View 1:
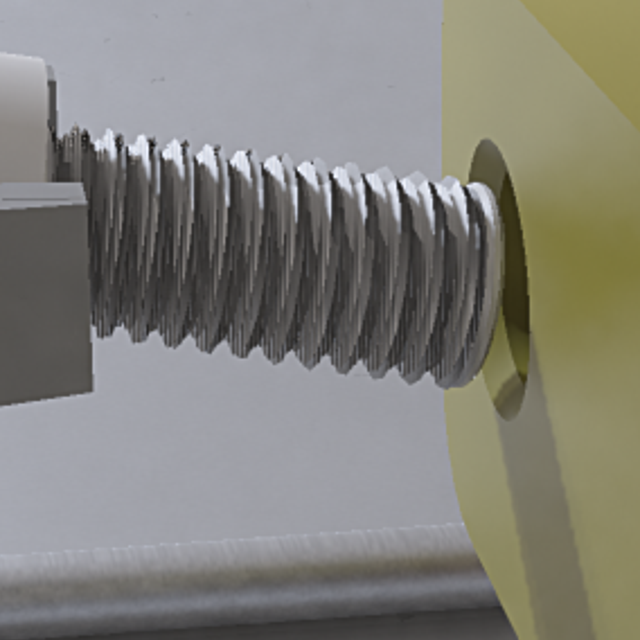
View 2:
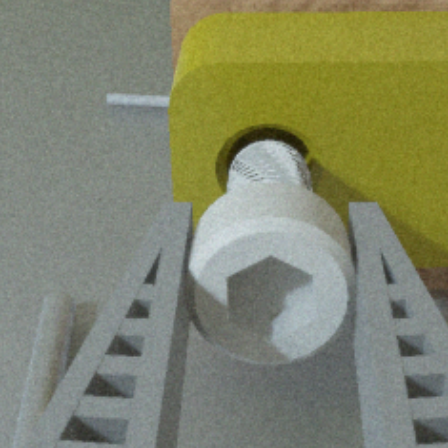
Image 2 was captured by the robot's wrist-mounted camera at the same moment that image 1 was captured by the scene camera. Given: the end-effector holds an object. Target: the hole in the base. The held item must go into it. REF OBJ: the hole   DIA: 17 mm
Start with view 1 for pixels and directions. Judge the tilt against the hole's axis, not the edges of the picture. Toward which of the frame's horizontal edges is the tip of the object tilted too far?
Toward the bottom edge
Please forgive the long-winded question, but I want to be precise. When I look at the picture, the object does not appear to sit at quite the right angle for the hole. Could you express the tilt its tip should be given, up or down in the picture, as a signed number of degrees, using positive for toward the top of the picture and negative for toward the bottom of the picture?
+11°
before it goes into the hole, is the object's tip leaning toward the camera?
no
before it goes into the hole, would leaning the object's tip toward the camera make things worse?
no
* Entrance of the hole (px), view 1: x=496, y=279
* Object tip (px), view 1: x=474, y=286
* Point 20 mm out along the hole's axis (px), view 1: x=225, y=291
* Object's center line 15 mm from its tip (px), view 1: x=275, y=258
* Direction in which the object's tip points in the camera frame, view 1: [0.99, 0.14, -0.01]
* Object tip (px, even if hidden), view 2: x=269, y=176
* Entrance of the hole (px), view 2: x=269, y=170
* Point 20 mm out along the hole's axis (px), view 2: x=268, y=229
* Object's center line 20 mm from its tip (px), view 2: x=269, y=217
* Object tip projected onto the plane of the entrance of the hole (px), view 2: x=269, y=172
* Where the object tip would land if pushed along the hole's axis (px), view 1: x=496, y=285
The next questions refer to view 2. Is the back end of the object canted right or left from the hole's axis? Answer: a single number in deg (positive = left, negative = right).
0
